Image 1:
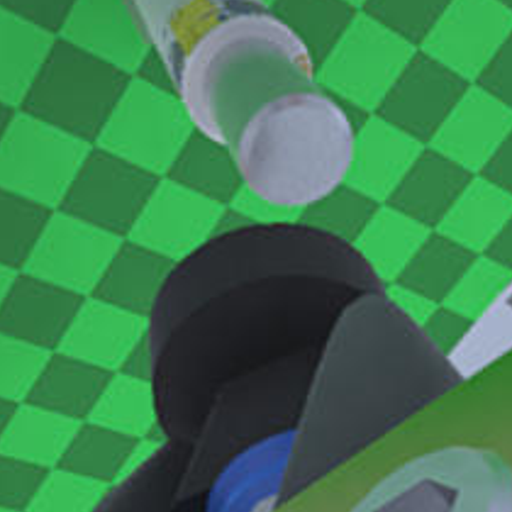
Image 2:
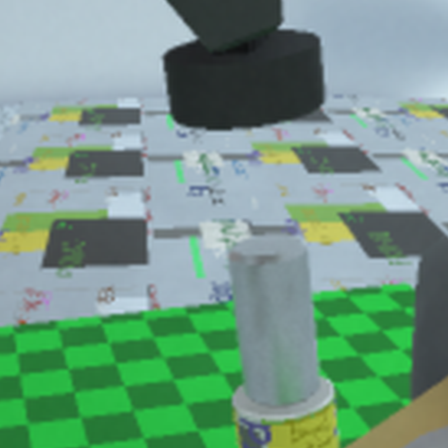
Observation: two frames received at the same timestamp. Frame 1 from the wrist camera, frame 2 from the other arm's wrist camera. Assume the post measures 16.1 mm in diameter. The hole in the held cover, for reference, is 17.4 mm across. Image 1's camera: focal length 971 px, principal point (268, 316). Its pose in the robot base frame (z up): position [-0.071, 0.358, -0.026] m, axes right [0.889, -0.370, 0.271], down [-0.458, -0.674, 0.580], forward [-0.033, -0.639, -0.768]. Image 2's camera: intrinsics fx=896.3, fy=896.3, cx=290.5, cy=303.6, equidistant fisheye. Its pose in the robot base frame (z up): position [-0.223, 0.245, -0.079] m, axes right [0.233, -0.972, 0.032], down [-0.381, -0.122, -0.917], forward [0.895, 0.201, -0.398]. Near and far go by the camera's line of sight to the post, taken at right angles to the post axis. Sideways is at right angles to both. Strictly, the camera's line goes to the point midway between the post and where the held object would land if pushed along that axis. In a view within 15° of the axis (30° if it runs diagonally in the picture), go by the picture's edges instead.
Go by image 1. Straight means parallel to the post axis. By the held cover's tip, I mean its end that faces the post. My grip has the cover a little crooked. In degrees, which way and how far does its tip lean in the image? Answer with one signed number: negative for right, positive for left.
-6°
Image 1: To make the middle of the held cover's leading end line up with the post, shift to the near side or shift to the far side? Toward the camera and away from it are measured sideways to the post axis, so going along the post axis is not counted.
Near side
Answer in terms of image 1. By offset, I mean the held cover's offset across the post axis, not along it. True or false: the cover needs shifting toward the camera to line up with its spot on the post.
True
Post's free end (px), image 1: (298, 154)
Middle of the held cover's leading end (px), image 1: (269, 327)
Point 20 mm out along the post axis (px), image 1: (340, 213)
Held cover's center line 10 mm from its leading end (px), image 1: (282, 381)
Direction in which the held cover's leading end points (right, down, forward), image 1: [-0.13, -0.56, 0.82]
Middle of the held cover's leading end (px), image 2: (248, 106)
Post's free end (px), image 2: (266, 244)
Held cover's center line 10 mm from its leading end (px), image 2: (241, 51)
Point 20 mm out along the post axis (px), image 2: (256, 145)
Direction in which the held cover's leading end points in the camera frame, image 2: [0.09, 0.88, 0.47]
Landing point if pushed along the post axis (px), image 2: (265, 267)
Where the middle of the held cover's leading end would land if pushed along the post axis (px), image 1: (221, 219)
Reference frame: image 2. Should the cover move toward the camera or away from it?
away
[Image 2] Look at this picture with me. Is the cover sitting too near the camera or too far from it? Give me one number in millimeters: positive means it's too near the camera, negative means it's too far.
+13.9 mm
